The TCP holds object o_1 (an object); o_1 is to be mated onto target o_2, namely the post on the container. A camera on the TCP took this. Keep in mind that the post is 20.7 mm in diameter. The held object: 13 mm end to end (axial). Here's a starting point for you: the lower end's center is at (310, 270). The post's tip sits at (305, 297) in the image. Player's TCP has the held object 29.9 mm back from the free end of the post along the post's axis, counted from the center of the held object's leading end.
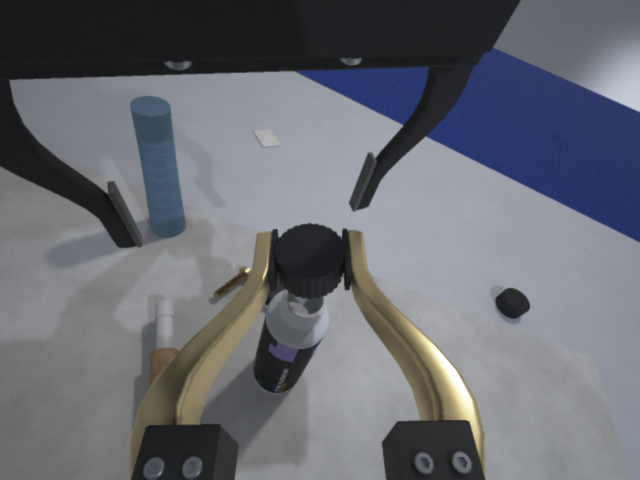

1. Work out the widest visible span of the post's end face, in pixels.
43 px
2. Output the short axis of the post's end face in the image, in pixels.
37 px
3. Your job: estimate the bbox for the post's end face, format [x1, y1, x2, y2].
[284, 279, 326, 317]
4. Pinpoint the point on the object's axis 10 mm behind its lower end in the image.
(310, 254)
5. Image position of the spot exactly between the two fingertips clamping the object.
(310, 236)
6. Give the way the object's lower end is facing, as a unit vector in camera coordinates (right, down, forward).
[-0.01, 0.65, 0.76]
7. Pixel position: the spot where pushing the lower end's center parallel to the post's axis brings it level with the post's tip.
(296, 308)
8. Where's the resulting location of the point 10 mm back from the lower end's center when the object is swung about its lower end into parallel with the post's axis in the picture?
(316, 254)
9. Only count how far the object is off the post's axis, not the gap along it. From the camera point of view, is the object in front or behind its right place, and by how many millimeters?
In front, 7 mm
